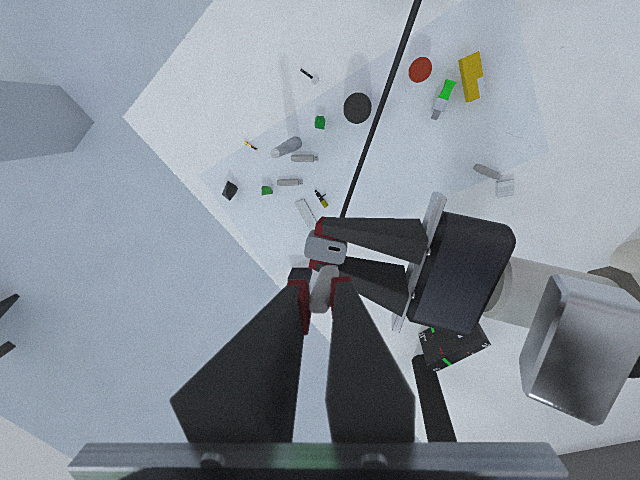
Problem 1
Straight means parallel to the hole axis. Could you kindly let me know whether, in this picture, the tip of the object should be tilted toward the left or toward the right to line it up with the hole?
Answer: The tip should be tilted toward the left.

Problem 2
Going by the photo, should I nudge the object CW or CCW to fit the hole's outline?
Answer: Nudge it 16.2° CW.

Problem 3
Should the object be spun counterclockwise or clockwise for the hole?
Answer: Clockwise

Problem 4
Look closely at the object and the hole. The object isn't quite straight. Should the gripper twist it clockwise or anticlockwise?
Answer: clockwise
